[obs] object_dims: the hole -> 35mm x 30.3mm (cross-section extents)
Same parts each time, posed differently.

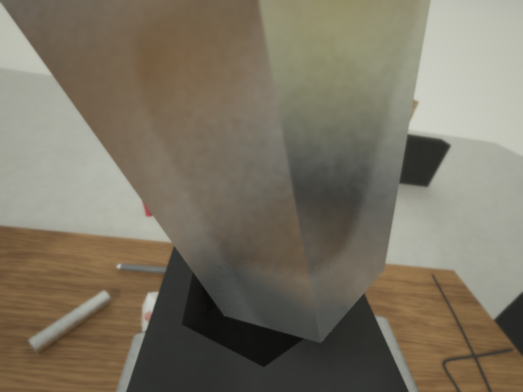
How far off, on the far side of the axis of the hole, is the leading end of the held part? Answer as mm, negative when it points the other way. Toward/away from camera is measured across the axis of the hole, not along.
0.5
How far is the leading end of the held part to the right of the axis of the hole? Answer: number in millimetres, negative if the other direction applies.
6.9
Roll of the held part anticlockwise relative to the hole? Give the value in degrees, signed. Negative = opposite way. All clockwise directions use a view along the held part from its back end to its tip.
6
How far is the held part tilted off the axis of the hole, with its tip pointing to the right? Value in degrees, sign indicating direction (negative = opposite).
10
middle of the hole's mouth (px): (259, 282)
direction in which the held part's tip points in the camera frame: [0.21, 0.71, 0.67]

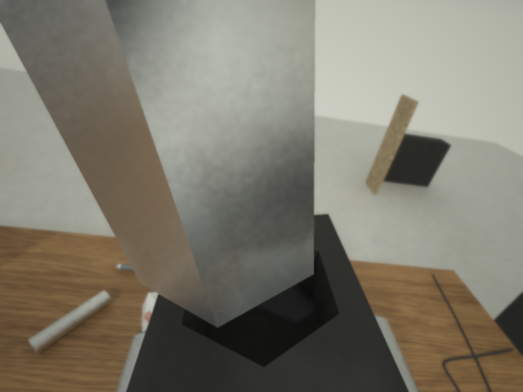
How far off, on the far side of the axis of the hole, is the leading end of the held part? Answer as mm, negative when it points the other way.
0.6
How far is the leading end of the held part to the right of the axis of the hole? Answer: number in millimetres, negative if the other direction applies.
-5.1
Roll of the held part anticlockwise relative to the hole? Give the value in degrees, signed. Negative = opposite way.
-4
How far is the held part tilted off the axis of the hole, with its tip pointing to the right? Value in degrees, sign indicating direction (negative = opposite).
4
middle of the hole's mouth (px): (259, 282)
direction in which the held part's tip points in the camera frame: [0.10, 0.83, 0.55]

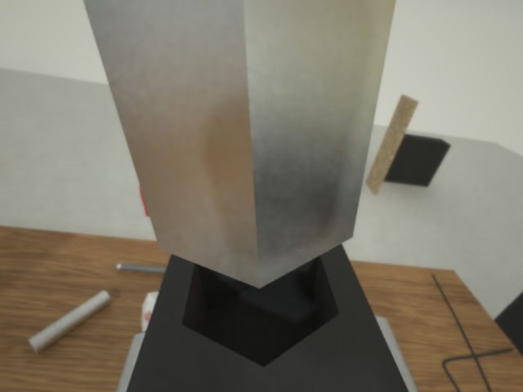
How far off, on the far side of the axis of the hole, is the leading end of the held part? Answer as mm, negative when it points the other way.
0.0
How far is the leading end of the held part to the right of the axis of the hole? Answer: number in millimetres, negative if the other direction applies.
0.0
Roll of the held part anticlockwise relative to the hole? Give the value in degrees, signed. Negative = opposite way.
0
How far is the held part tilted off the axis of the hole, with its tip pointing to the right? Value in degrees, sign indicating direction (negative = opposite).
0
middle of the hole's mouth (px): (259, 282)
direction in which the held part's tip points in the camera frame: [0.03, 0.85, 0.52]

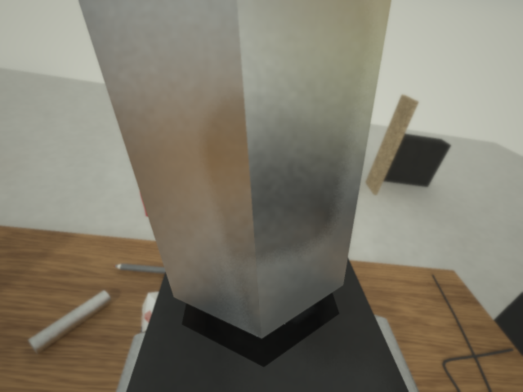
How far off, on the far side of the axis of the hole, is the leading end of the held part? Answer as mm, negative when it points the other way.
0.0
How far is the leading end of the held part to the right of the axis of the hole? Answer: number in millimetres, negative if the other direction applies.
-0.1
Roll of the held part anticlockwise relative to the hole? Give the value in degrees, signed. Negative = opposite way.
0
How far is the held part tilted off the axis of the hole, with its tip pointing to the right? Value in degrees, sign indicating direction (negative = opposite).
0
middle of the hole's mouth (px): (259, 282)
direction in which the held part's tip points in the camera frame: [0.04, 0.85, 0.52]

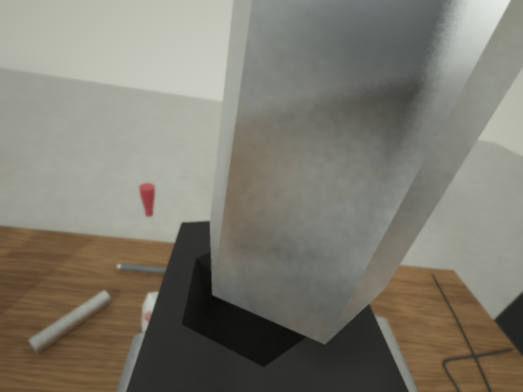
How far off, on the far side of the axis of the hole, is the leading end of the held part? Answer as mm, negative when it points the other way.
-2.5
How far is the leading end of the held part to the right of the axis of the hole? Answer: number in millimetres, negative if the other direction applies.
6.6
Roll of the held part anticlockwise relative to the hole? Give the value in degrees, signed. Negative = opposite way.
7
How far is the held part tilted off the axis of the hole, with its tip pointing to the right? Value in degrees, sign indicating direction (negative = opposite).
-12
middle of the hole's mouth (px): (259, 282)
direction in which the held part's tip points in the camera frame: [-0.18, 0.84, 0.51]
